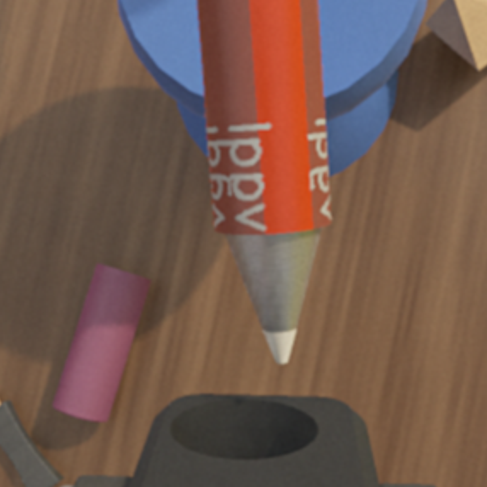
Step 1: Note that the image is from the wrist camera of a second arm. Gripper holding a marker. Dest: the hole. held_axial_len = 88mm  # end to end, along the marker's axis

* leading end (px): (281, 361)
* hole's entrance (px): (244, 427)
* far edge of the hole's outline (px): (246, 399)
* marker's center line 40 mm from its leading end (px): (262, 81)
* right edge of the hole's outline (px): (318, 428)
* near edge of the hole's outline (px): (242, 459)
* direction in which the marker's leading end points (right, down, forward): [0.07, 0.98, 0.17]
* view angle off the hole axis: 66.3°
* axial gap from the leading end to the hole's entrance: 8.0 mm
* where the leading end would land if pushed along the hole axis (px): (281, 413)
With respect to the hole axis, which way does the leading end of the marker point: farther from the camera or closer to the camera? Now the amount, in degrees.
closer, 3.5°
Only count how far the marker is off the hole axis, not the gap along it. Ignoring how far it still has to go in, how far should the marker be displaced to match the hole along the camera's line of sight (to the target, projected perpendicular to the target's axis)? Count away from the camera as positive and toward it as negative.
-5.3 mm
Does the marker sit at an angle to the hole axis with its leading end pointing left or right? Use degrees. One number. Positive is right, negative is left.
4.6
